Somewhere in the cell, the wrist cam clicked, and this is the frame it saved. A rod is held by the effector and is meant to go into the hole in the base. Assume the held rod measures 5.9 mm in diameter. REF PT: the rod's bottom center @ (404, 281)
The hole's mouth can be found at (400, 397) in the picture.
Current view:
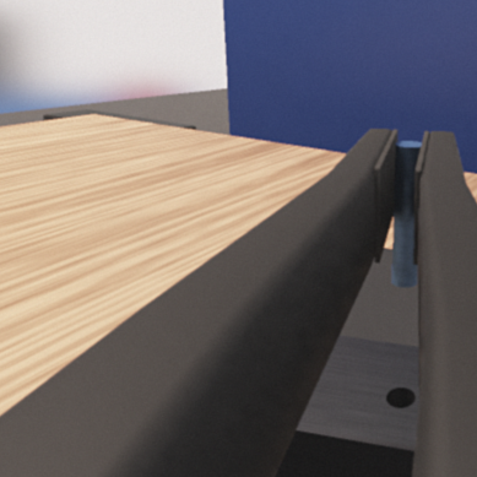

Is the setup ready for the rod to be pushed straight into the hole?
Yes. It's lined up and straight, so guide it straight in.

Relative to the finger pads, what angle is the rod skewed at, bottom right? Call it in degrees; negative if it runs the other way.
-1

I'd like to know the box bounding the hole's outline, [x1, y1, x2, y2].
[386, 387, 415, 408]

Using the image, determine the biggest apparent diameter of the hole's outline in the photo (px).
29

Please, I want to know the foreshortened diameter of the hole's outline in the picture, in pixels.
21

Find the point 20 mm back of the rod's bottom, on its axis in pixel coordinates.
(408, 195)

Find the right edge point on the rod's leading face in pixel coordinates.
(418, 281)

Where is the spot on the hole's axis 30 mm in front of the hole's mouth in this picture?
(404, 283)

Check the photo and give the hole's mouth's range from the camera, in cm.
13.3 cm

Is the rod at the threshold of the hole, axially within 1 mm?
No

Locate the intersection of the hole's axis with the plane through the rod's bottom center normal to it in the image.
(404, 280)

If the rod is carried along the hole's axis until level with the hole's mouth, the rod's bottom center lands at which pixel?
(400, 398)
